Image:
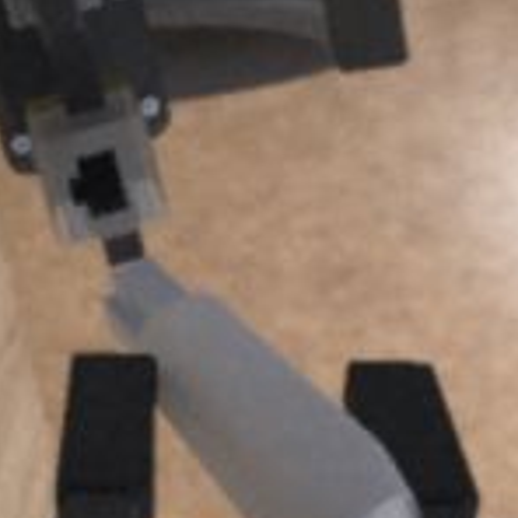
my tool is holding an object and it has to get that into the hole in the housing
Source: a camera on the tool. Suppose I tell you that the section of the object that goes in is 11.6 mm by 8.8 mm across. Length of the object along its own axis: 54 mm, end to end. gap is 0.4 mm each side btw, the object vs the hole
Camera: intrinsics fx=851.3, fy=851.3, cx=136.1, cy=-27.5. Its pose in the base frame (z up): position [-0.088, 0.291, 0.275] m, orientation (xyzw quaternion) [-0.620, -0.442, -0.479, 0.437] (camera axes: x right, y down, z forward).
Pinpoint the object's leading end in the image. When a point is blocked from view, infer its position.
(136, 296)

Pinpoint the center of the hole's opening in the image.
(102, 183)

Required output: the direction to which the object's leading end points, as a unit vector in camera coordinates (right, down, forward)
[-0.42, -0.12, 0.90]

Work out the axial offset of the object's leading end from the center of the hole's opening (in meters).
0.0272 m

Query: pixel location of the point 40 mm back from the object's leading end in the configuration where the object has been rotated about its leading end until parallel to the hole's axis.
(200, 505)

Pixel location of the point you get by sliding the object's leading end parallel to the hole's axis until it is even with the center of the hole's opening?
(111, 214)

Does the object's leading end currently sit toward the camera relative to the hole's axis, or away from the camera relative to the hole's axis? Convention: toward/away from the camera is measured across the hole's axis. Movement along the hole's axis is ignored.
away

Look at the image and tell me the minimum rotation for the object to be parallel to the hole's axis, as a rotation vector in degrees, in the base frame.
[16, 0, 1]

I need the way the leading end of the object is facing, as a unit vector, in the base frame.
[0.01, 0.84, -0.55]

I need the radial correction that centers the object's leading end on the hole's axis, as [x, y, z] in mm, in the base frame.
[-6.3, -0.2, -0.7]

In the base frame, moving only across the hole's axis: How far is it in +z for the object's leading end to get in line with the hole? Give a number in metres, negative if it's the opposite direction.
-0.0007

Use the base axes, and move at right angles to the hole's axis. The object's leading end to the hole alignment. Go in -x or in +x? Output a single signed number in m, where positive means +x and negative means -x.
-0.0063

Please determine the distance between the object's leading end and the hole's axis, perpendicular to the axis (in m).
0.0064 m
